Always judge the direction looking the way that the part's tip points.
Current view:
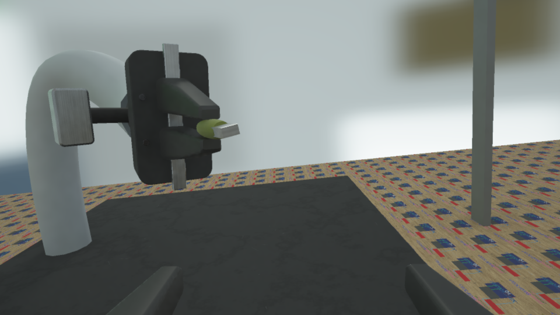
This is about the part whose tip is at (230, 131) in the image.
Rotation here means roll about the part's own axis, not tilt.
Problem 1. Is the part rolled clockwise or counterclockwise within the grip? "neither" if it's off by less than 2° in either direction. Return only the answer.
Clockwise
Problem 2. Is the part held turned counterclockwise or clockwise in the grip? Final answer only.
Clockwise
